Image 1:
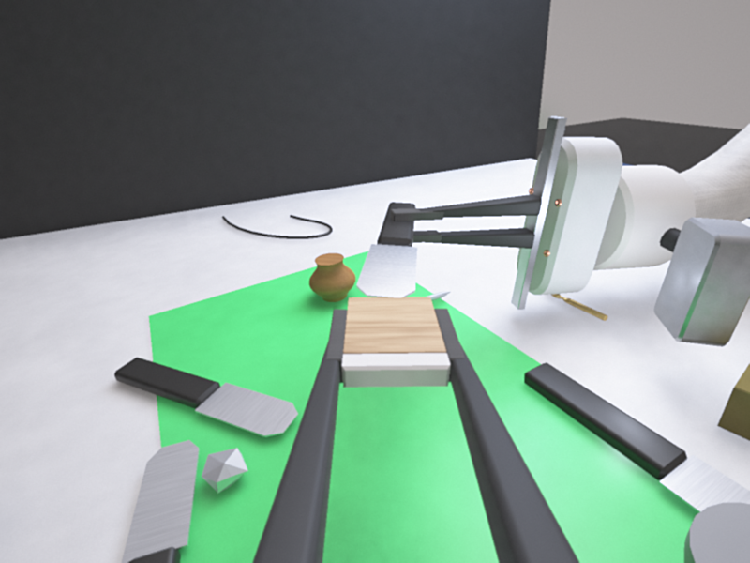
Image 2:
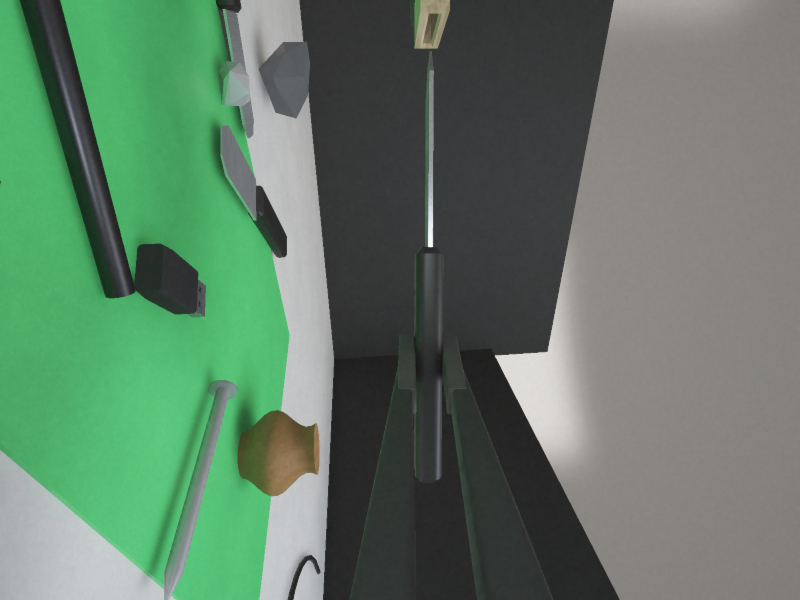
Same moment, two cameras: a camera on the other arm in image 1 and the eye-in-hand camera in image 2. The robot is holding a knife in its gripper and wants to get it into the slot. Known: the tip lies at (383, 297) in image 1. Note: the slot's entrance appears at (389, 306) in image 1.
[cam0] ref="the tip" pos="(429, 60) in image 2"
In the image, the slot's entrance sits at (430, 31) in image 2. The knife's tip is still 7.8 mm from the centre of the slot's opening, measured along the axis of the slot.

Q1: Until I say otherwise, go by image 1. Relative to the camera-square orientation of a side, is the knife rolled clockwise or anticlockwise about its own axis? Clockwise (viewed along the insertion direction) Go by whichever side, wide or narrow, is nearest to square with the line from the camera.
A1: Clockwise
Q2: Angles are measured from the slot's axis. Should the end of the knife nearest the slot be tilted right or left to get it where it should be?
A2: right
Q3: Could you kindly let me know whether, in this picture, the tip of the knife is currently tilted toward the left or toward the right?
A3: The tip is tilted toward the left.
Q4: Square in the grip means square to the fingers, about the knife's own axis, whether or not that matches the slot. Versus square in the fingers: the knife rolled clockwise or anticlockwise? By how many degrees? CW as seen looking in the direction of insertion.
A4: 0°
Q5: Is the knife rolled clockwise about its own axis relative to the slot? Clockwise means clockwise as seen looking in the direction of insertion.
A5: No
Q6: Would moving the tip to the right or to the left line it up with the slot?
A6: Right
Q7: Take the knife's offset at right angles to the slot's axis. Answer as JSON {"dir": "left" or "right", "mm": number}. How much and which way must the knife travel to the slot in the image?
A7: {"dir": "right", "mm": 2.0}
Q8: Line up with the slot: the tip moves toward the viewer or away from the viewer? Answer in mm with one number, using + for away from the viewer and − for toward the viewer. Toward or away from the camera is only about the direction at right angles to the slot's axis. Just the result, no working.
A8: 0.3
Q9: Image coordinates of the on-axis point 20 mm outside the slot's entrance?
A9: (387, 284)
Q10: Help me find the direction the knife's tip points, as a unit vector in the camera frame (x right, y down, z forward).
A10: [-0.12, 0.43, -0.89]
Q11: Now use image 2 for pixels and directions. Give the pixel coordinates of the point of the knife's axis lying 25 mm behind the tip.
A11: (429, 140)
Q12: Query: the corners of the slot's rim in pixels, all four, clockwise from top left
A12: (429, 14), (439, 14), (430, 46), (422, 46)
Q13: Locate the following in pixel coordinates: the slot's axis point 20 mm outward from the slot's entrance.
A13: (428, 100)
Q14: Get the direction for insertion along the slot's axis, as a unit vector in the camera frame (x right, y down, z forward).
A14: [0.00, -0.97, -0.24]
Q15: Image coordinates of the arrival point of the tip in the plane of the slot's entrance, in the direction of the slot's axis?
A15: (429, 34)
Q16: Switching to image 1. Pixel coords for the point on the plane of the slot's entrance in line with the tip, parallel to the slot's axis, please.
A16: (384, 306)
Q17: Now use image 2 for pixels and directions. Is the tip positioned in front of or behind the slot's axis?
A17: Behind
